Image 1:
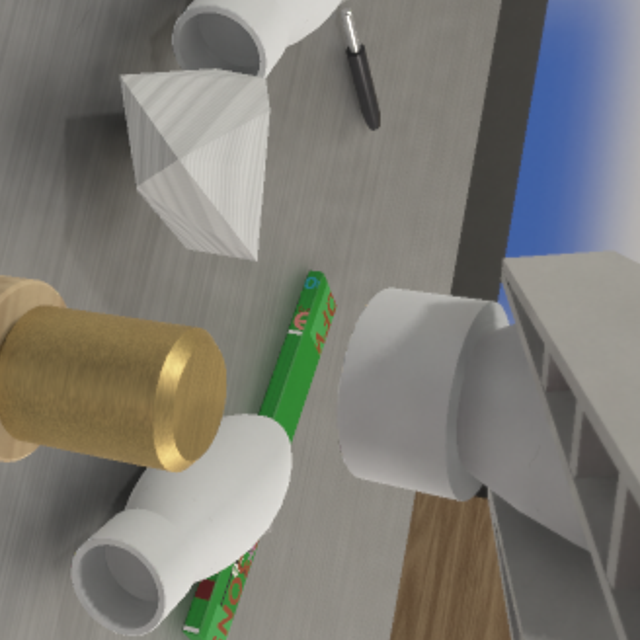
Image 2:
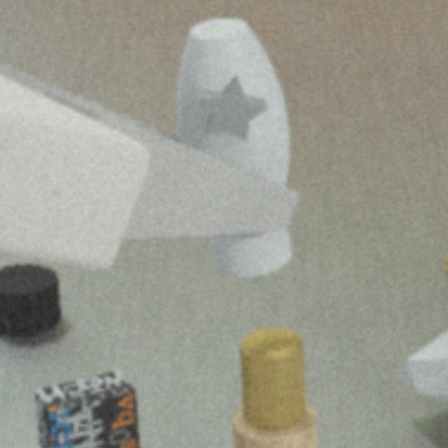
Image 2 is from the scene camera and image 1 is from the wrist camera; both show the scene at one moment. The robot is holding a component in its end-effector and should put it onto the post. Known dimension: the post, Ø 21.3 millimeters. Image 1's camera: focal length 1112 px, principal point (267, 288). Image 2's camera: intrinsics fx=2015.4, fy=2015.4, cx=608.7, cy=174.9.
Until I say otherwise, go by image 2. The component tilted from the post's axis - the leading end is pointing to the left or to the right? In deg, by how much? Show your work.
Leading end at (253, 259)
50 mm back along its center line: (232, 122)
If it were straight, that would be at (247, 119)
The difference has a component of 14.3 px to the left
At about 3.15 px/mm, that's 14.3 / 3.15 = 4.5 mm
Its back end leans asin(4.5 / 50) = 5° that way, so its leading end points to the right
=> right, 5°
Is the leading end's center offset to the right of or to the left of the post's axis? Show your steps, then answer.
Leading end at (253, 259), post at (271, 338)
Gap along the axis ≈ 27.0 mm
Pushed straight on, it lands at (256, 331)
Its miss has a component of 14.9 px to the left
Scale that way ≈ 3.01 px/mm
Offset = 14.9 / 3.01 = 5.0 mm
=> left
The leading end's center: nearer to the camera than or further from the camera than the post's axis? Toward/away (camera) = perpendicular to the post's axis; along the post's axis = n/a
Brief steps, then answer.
Image 2: leading end at (253, 259), post at (271, 338)
Image 1: leading end at (377, 382), post at (200, 401)
Let g be the gap along the axis, d the offset away from image 2's camera, and s the offset to the right in image 2
s ≈ -4.9 mm
In image 2 it looks 26.7 mm out along the axis: 0.88 g + 0.47 d = 26.7
In image 1 it looks -6.5 mm across the axis (down is positive): -1.0 d + 0.06 s = -6.5
Solving: g = 27.0 mm, d = 6.2 mm
=> further
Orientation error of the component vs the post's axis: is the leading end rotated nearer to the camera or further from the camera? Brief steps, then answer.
If it were straight, the component would be seen about 64° from end-on
It's seen about 63° from end-on
Its back end leans 64 - 63 = 1° nearer to the camera, so its leading end points further from the camera
=> further
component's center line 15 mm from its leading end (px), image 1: (486, 402)
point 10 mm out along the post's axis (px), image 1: (264, 413)
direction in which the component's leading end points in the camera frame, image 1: [-0.87, -0.12, 0.47]
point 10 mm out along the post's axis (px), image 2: (270, 312)
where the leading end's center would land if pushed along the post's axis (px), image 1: (195, 354)
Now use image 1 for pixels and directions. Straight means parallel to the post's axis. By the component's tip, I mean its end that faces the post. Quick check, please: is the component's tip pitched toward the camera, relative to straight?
No
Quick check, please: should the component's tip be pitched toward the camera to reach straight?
Yes
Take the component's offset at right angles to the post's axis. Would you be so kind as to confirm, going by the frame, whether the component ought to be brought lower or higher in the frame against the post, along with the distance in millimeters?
Lower, 6.6 mm
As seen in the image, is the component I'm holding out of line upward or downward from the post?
upward
